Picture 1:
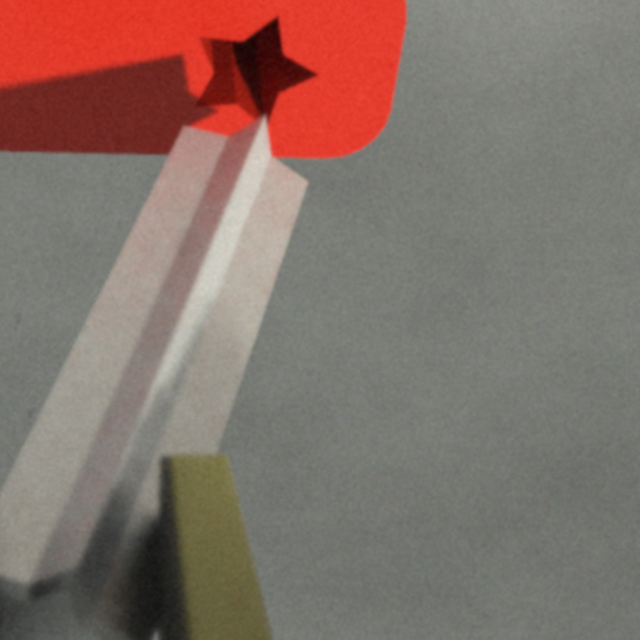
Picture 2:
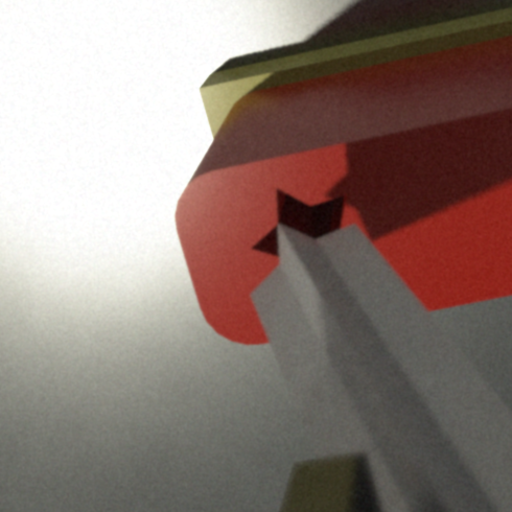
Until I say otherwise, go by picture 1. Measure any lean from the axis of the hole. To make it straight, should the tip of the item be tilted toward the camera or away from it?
The tip should be tilted 3° toward the camera.

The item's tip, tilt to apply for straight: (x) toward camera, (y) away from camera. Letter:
x

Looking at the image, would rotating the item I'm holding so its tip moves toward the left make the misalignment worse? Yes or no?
No

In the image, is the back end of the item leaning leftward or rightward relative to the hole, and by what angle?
Leftward, 15°

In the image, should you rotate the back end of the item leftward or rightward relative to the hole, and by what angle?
Rightward, 15°

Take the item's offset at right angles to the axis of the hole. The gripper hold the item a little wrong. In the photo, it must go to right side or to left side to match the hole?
Right side

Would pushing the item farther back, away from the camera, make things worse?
Yes

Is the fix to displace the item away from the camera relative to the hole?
No
